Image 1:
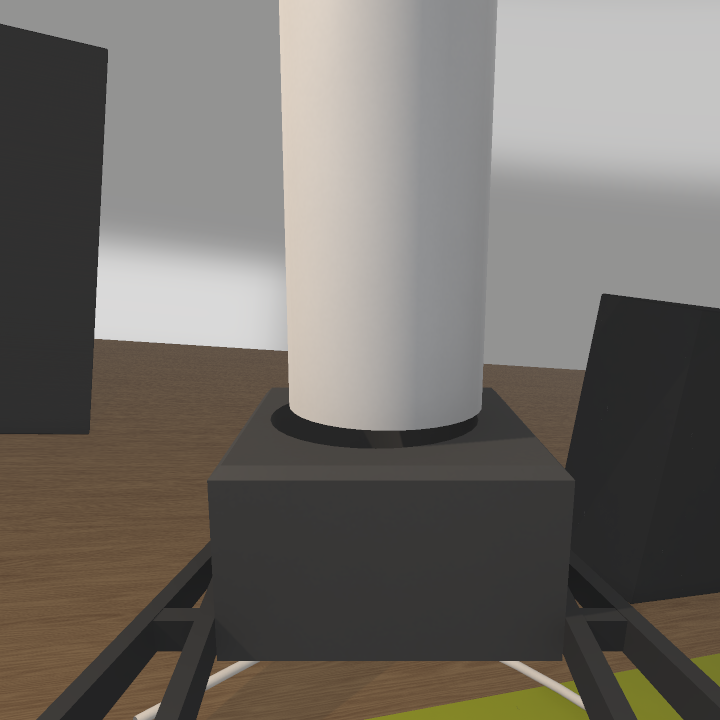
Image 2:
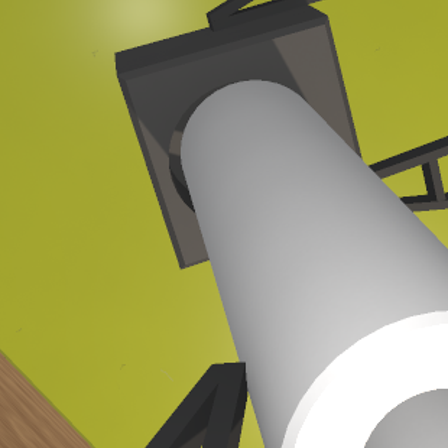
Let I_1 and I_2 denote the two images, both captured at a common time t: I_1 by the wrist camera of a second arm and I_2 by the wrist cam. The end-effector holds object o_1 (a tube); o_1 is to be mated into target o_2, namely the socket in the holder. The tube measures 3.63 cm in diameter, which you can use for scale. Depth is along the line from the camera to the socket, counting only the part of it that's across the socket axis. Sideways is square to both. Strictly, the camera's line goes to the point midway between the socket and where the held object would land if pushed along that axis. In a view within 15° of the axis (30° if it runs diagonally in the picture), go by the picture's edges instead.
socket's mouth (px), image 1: (374, 415)
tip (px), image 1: (385, 402)
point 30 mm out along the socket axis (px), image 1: (374, 258)
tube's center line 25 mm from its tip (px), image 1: (385, 269)
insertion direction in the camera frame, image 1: [0.00, 0.98, 0.20]
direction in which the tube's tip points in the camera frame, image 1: [0.00, 0.98, 0.20]
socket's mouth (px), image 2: (248, 156)
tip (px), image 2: (253, 150)
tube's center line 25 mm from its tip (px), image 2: (271, 181)
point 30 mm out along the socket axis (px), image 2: (269, 194)
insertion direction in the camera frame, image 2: [-0.29, -0.25, 0.92]
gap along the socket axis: 3 mm
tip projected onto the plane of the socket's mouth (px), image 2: (251, 147)
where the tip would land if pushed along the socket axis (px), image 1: (385, 417)
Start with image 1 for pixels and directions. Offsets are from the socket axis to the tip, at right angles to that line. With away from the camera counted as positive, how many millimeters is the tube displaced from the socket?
-1 mm
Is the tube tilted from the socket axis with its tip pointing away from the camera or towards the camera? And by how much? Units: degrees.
0 deg
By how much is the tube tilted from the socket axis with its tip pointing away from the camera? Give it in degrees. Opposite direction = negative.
0
